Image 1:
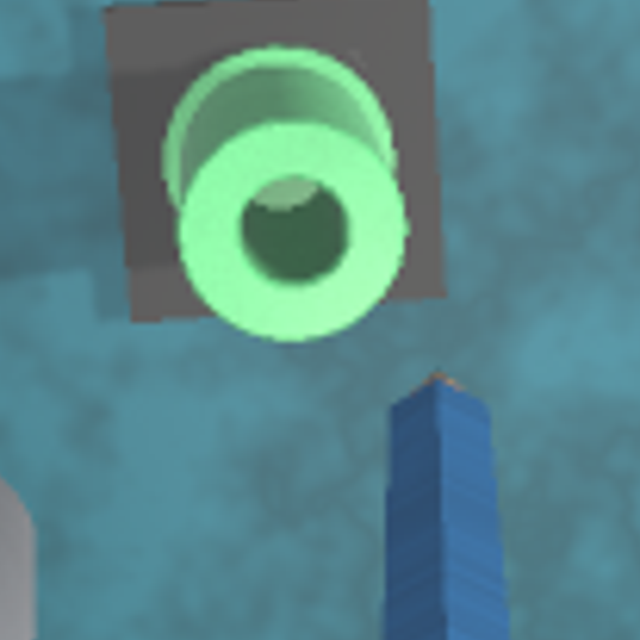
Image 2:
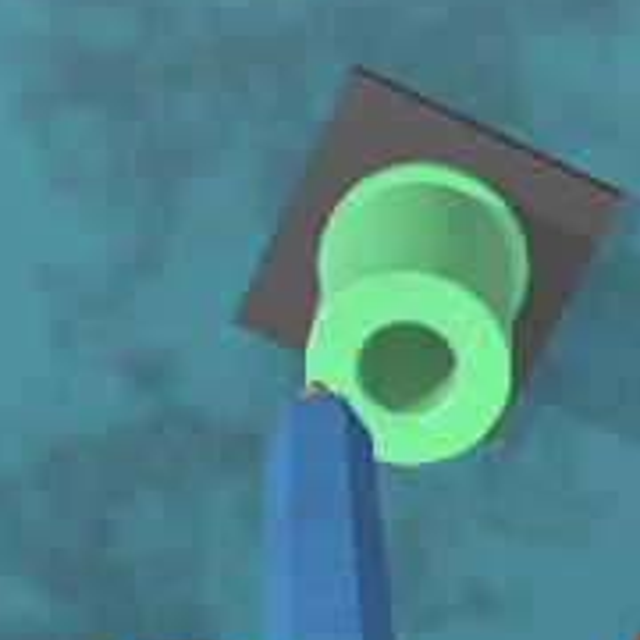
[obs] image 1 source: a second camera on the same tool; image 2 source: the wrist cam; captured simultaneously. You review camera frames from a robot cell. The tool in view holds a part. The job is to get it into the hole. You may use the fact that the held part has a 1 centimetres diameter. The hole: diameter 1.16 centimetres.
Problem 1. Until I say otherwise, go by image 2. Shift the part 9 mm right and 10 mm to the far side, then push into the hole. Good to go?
No. Swing the part's tail end 6.3° left, pivoting on its leading end. Then make that move, and slide it straight in.
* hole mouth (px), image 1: (292, 232)
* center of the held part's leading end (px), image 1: (437, 376)
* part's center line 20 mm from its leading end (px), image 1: (440, 461)
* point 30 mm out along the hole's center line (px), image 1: (306, 308)
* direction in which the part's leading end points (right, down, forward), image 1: [-0.02, -0.27, 0.96]
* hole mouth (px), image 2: (408, 371)
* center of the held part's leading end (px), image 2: (316, 384)
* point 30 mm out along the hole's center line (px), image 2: (393, 479)
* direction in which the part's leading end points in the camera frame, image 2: [-0.02, -0.27, 0.96]
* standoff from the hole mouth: 32 mm
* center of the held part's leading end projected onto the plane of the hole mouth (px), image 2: (343, 278)
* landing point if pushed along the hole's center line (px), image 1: (404, 285)
